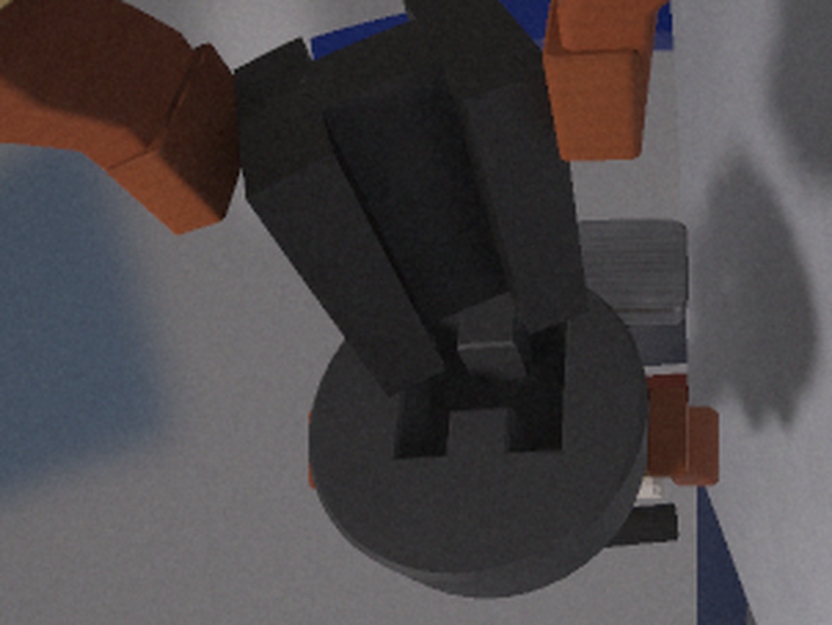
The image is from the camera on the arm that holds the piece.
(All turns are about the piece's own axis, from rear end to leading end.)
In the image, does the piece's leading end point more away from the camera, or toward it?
Away

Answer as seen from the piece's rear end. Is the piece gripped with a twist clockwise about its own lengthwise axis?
No

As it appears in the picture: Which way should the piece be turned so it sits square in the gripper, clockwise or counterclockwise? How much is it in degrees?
24° clockwise

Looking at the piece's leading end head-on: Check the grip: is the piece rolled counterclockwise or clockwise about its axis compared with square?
Clockwise

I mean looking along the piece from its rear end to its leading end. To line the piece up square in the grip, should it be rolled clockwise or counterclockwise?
Clockwise
